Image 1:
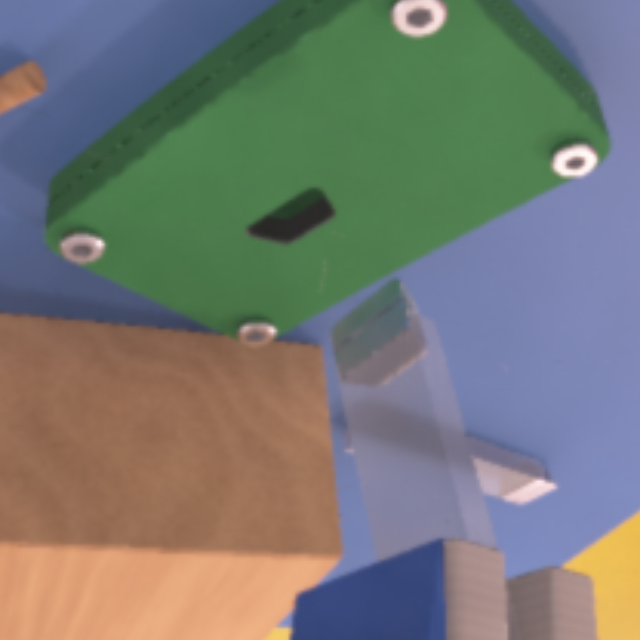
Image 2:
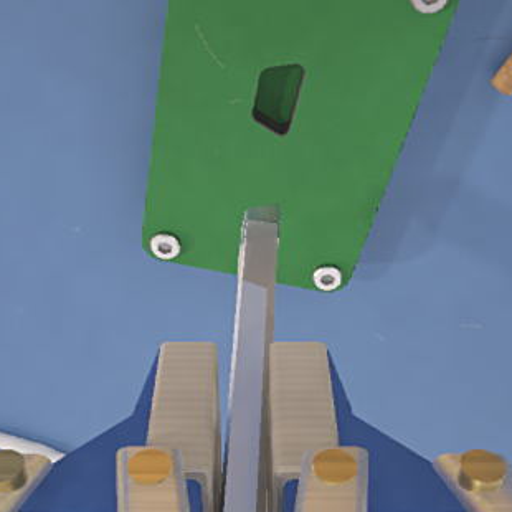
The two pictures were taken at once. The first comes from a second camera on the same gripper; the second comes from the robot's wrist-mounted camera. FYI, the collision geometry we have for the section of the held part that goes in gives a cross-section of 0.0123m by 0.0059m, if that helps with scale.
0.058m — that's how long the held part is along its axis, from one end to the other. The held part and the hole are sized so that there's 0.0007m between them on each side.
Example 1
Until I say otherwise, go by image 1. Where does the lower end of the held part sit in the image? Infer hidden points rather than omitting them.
(376, 311)
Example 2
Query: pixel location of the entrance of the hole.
(294, 219)
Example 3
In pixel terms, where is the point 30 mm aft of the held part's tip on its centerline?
(426, 514)
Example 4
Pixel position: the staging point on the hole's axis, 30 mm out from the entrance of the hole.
(309, 401)
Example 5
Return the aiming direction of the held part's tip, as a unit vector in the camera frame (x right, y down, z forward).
[-0.23, -0.86, 0.45]
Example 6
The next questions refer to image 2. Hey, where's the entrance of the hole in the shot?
(276, 98)
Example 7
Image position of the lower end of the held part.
(259, 227)
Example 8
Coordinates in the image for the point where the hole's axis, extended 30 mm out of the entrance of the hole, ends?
(270, 188)
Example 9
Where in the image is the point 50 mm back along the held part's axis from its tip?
(242, 491)
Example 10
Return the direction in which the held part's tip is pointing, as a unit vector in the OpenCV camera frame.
[0.05, -0.80, 0.60]
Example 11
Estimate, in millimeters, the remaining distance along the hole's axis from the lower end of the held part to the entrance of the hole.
23 mm
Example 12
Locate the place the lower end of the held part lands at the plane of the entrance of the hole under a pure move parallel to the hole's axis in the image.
(264, 160)
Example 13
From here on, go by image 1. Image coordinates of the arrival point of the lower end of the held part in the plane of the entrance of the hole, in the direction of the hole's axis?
(360, 176)
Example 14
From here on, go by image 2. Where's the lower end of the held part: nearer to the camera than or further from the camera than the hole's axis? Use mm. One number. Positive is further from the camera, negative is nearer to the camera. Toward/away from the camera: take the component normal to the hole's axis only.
13
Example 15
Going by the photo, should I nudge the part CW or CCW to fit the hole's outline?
Nudge it 4.6° CW.
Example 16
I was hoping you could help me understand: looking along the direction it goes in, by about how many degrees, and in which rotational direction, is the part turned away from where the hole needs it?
4.6° counterclockwise
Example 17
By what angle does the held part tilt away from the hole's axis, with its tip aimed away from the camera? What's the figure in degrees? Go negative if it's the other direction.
-7.9
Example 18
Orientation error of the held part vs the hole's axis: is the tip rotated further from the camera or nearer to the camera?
Nearer
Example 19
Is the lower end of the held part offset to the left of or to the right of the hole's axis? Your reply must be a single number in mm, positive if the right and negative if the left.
-1
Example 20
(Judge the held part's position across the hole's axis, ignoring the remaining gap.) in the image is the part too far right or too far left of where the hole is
too far left
